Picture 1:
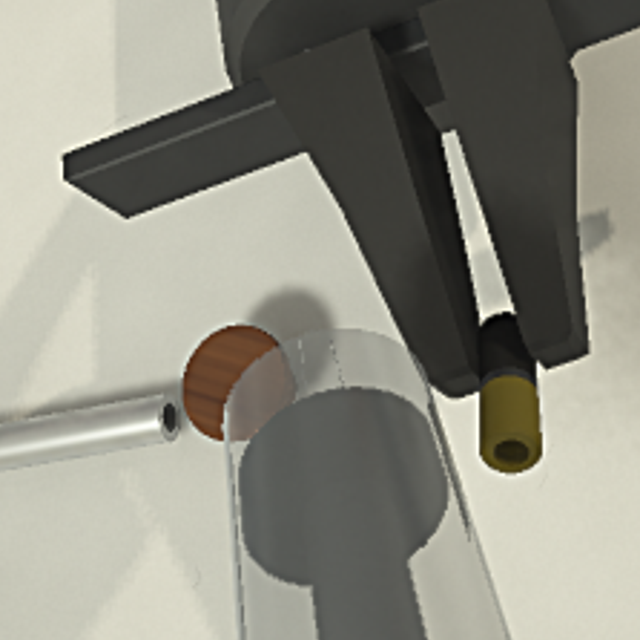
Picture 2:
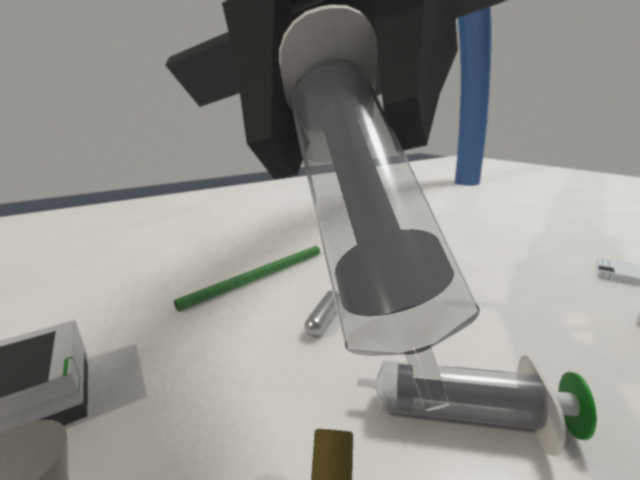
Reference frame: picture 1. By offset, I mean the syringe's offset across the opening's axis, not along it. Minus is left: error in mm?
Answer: -25 mm

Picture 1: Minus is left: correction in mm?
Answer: 25 mm

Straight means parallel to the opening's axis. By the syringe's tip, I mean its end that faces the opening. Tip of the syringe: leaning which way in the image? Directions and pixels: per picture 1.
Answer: Left

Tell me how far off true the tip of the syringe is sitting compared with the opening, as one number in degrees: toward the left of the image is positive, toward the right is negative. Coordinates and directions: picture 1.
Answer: 15.3°

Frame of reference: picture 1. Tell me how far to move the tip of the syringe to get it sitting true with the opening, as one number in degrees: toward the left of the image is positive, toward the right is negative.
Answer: -15.3°

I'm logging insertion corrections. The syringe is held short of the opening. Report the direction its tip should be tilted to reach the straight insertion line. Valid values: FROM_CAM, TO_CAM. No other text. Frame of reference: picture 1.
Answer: TO_CAM

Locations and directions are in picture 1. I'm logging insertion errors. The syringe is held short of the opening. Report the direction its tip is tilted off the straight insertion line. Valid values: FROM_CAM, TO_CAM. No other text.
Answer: FROM_CAM

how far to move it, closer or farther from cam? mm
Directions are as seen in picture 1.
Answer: farther, 19 mm
